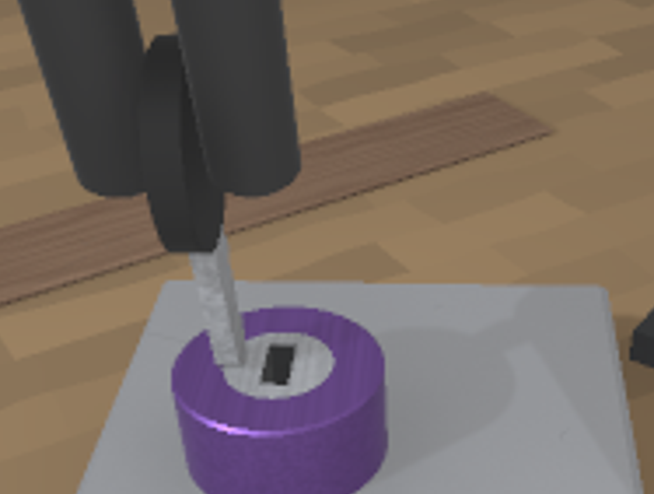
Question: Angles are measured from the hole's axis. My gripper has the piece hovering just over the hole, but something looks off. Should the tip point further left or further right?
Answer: Further left.
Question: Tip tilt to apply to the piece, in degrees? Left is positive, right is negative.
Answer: +3°
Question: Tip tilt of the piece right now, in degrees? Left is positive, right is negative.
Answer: -3°
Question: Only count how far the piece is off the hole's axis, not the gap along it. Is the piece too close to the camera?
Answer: No.
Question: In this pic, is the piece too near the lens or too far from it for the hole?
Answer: Too far
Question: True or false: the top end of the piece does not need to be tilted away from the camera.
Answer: False
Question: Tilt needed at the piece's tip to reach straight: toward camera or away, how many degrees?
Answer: Toward, 11°
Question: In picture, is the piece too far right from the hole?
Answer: No
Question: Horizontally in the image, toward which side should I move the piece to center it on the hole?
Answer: The right.
